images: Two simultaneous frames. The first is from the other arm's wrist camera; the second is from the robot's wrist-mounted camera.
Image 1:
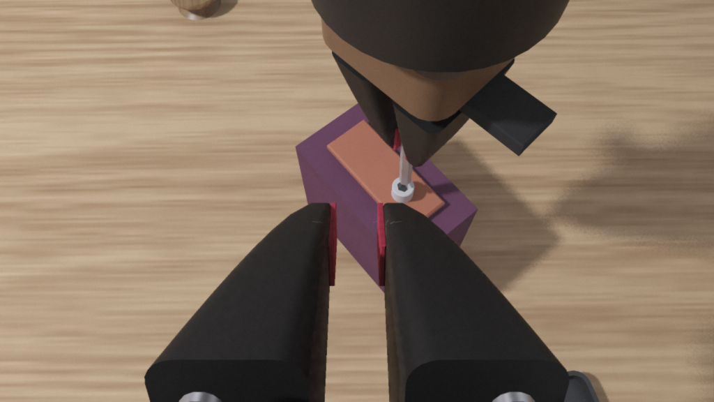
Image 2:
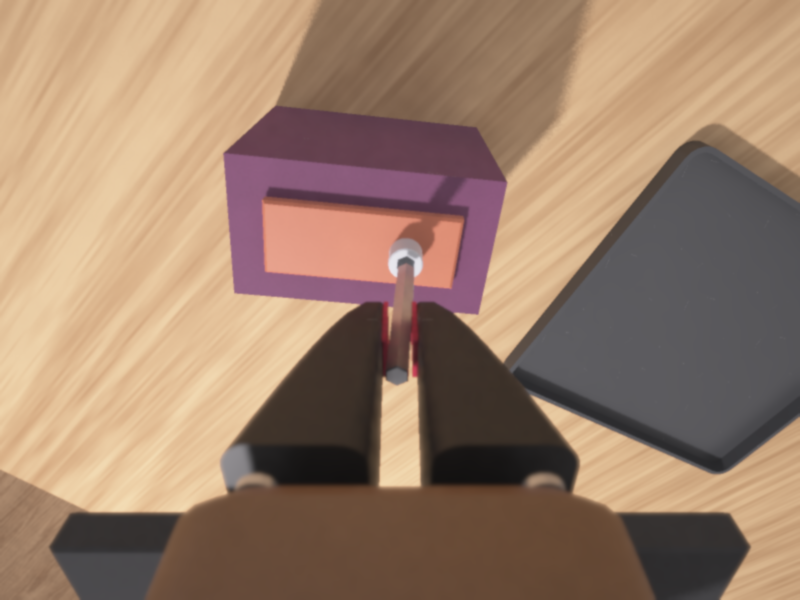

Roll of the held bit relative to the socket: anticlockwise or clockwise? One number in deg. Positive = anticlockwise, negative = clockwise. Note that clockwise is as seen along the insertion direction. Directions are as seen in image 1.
6
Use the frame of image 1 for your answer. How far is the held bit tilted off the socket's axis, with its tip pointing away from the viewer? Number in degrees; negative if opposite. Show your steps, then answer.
Tip at (405, 180)
10 mm back along its center line: (405, 170)
If it were straight, that would be at (406, 170)
The difference has a component of 0.6 px away from the viewer
At about 1.96 px/mm, that's 0.6 / 1.96 = 0.3 mm
Its tail end leans asin(0.3 / 10) = 2° that way, so its tip points toward the viewer
So: -2
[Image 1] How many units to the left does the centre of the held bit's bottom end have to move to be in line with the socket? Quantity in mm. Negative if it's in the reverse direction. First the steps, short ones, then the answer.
Tip at (405, 180), socket at (403, 186)
Gap along the axis ≈ 5.3 mm
Pushed straight in, it lands at (404, 185)
Its miss has a component of 0.9 px to the right
Scale that way ≈ 2.1 px/mm
Offset = 0.9 / 2.1 = 0.4 mm
So: 0.4
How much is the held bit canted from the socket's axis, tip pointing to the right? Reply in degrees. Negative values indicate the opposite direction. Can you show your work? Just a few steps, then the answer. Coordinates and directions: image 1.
Tip at (405, 180)
10 mm back along its center line: (405, 170)
If it were straight, that would be at (406, 170)
The difference has a component of 1.0 px to the left
At about 2.22 px/mm, that's 1.0 / 2.22 = 0.5 mm
Its tail end leans asin(0.5 / 10) = 3° that way, so its tip points to the right
So: 3
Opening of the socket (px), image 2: (405, 264)
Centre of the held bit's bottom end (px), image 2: (406, 271)
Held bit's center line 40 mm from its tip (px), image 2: (399, 353)
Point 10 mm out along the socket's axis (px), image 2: (406, 280)
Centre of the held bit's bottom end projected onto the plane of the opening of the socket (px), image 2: (406, 263)
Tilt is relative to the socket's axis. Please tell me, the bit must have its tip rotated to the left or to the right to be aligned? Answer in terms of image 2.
To the left.
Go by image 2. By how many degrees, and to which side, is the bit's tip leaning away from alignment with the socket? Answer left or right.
3 degrees, right
